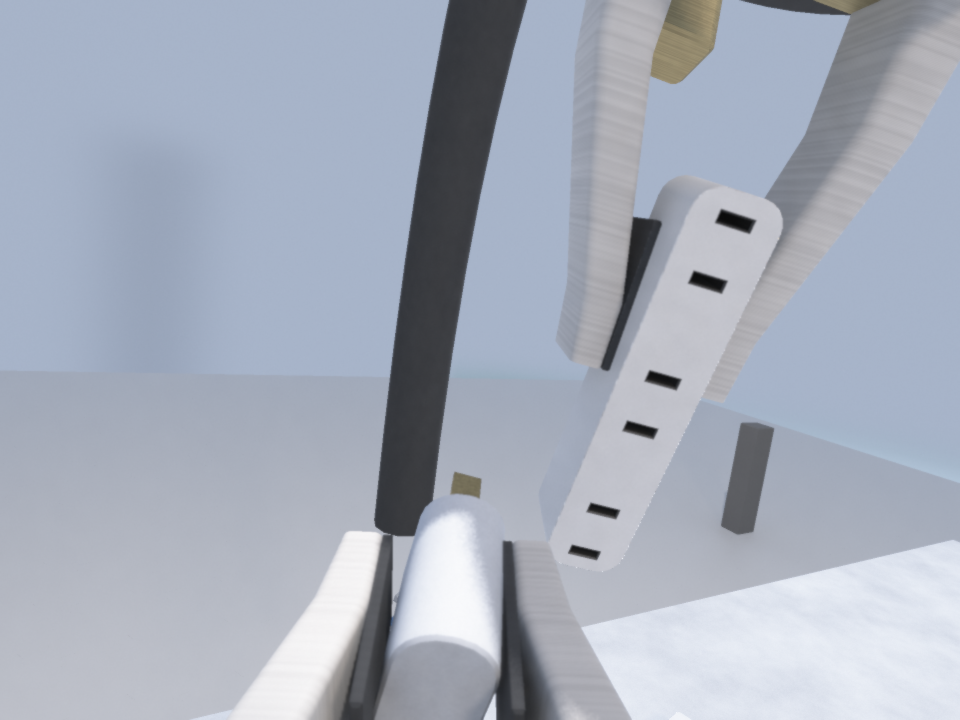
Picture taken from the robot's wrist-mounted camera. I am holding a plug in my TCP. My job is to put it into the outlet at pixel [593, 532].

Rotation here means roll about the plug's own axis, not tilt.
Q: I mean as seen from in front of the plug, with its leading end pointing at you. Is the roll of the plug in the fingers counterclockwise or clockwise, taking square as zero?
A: Counterclockwise
